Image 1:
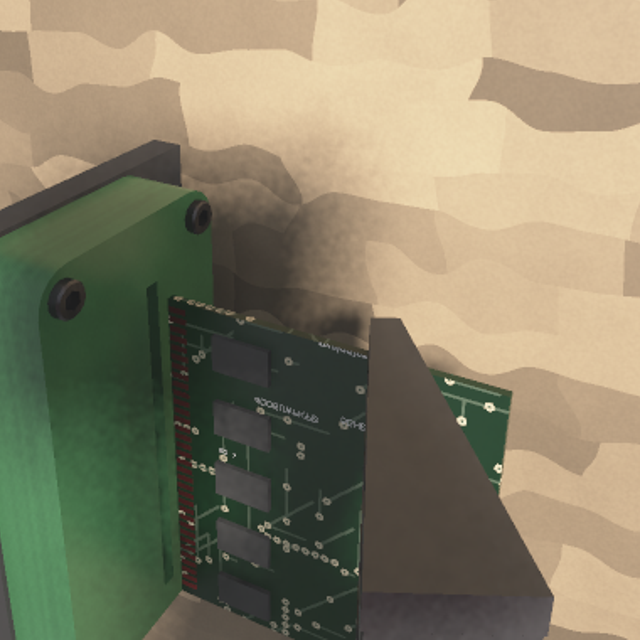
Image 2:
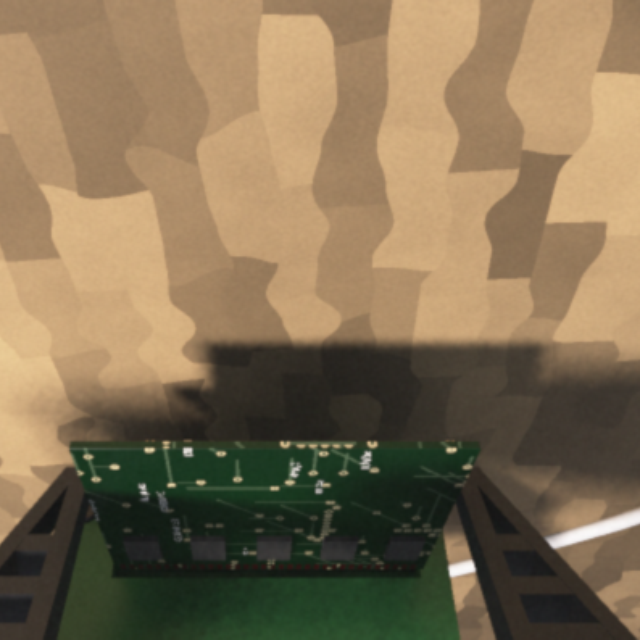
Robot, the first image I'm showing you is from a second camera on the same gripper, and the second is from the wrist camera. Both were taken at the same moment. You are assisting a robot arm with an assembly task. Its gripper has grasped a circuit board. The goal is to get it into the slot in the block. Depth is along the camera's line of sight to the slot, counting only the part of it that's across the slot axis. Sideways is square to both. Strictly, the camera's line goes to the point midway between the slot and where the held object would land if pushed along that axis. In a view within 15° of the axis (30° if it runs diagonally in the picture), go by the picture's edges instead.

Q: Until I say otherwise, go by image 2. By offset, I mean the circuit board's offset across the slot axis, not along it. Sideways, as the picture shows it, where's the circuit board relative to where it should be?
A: Too far right

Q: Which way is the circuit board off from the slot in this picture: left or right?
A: right
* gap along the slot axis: 4 mm

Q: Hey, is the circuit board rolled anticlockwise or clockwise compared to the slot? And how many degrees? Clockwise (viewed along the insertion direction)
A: 0 degrees
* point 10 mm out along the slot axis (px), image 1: [203, 460]
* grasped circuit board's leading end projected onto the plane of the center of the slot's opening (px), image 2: [269, 571]
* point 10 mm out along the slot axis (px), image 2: [266, 556]
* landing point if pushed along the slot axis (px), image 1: [161, 447]
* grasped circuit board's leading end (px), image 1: [177, 453]
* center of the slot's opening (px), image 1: [161, 444]
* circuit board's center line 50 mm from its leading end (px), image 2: [273, 477]
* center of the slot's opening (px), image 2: [266, 570]
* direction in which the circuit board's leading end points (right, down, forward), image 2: [0.00, 0.69, 0.73]
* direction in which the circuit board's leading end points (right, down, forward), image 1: [-0.91, -0.19, 0.37]
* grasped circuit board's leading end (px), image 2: [269, 566]
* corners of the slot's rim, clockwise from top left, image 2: [113, 563], [419, 563], [421, 578], [111, 578]
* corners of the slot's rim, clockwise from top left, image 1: [146, 288], [157, 280], [173, 575], [164, 586]
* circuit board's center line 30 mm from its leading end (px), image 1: [313, 503]

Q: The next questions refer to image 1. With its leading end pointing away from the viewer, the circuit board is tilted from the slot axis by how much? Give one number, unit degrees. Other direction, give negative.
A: 0
